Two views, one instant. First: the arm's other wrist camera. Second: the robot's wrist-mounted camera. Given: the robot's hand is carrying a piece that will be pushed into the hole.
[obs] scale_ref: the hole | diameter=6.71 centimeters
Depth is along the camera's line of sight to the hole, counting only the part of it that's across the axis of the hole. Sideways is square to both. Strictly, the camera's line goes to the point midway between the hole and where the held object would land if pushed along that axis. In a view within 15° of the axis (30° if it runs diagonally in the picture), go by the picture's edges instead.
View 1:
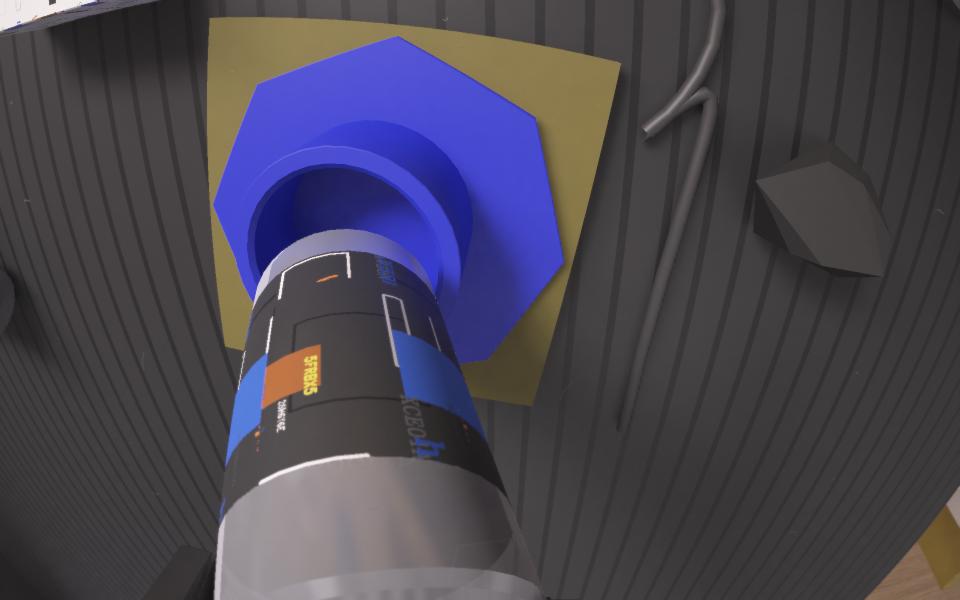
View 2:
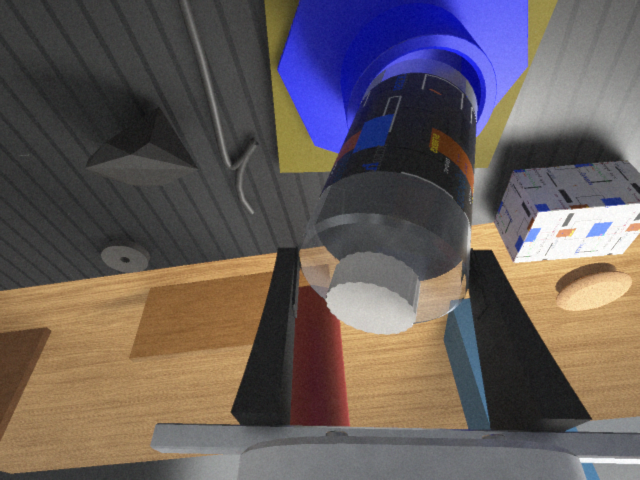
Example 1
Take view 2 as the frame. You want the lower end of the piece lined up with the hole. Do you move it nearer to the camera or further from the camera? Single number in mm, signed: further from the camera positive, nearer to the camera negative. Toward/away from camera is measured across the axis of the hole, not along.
9.8
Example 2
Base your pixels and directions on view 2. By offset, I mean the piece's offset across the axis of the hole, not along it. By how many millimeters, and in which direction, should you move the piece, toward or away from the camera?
9.8 mm away from the camera
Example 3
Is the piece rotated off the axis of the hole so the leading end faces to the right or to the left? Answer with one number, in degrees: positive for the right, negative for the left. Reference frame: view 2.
16.7
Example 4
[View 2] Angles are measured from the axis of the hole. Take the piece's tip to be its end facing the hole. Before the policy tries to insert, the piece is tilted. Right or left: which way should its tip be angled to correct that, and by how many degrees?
Left, 16.7 degrees
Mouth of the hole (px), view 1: (339, 265)
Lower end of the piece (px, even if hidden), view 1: (344, 310)
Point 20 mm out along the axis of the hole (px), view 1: (320, 294)
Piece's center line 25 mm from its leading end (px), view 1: (347, 358)
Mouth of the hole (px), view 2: (420, 112)
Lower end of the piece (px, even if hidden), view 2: (417, 114)
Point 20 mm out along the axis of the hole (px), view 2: (428, 132)
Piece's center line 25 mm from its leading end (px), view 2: (410, 141)
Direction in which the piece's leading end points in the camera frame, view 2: [0.29, -0.72, 0.63]
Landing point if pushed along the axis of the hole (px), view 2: (411, 99)
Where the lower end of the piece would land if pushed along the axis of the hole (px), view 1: (357, 288)
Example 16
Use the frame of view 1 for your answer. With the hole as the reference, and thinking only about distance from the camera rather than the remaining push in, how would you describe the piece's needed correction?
Closer to the camera
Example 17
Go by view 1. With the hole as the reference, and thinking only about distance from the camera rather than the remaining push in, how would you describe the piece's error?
Further from the camera than the target
